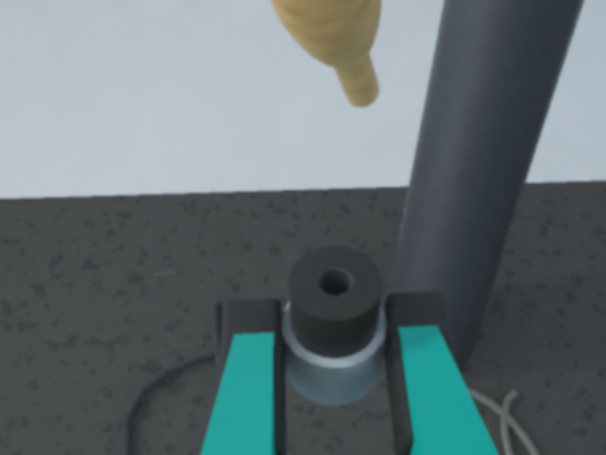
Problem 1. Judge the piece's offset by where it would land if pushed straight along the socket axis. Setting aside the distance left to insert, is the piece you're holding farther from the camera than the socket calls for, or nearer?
Farther

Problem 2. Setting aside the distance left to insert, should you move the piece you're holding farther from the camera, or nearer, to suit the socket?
Nearer

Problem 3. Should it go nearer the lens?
Yes

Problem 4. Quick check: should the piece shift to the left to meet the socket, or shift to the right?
It should shift to the left.

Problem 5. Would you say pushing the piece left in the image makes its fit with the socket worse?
No

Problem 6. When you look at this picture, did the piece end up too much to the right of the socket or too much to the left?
right

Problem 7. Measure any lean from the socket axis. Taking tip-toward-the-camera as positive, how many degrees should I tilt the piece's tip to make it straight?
27 degrees

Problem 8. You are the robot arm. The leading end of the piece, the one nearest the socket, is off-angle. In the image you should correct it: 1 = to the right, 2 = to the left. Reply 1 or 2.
2

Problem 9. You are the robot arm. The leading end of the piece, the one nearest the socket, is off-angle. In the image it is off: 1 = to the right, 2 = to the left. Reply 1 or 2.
1
